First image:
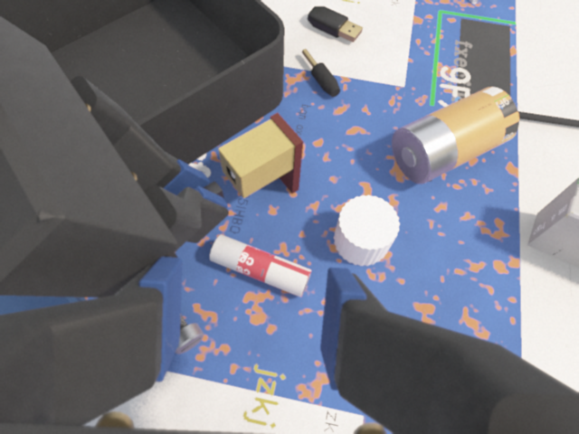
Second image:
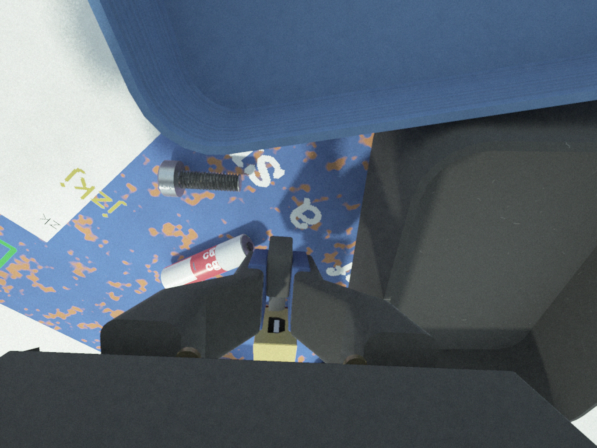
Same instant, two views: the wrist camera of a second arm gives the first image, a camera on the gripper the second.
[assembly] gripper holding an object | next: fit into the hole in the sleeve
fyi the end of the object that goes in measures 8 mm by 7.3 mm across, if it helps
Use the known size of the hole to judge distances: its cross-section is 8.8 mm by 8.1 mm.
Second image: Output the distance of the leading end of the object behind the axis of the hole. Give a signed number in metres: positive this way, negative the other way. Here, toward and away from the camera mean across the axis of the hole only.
+0.0057
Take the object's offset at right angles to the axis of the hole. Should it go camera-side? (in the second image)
Yes.
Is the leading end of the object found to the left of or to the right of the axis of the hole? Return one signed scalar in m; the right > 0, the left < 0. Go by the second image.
-0.0005
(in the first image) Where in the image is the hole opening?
(230, 174)
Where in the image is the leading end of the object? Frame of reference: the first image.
(219, 188)
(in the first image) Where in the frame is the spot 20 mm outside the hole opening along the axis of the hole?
(195, 195)
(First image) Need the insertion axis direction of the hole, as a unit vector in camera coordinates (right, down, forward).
[0.81, -0.52, 0.26]
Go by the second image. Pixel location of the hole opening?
(276, 325)
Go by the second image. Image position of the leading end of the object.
(276, 304)
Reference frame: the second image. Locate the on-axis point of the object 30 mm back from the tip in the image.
(280, 257)
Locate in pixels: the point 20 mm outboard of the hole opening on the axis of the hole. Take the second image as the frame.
(278, 296)
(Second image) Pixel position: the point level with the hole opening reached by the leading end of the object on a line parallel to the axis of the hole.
(276, 314)
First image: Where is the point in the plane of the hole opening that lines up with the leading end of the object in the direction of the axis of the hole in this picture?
(232, 181)
